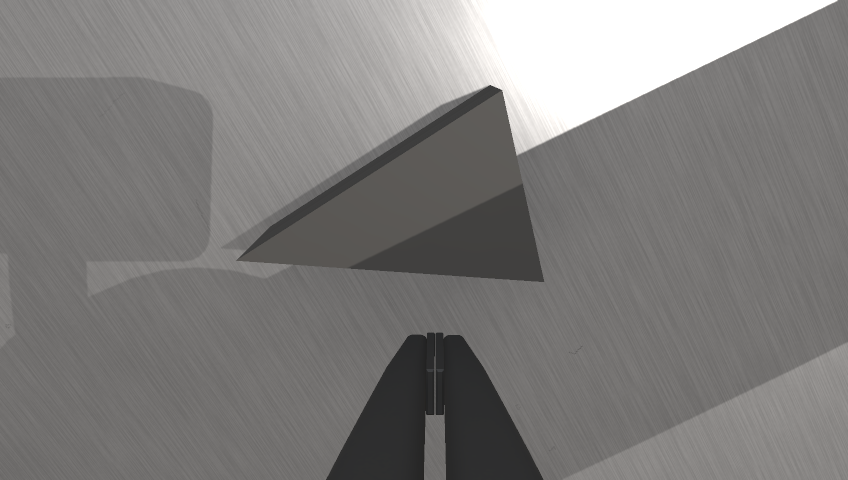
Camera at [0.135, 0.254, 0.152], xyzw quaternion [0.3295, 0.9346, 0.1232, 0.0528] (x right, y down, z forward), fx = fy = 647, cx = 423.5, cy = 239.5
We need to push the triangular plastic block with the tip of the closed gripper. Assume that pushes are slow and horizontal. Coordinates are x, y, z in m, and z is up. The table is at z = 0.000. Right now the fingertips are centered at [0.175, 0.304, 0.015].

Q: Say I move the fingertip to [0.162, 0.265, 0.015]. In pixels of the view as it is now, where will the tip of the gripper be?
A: [369, 187]

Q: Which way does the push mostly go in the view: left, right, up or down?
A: up

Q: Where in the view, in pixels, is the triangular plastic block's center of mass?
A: [426, 199]

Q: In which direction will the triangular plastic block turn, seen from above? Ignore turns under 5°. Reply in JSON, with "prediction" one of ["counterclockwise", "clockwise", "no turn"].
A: {"prediction": "clockwise"}
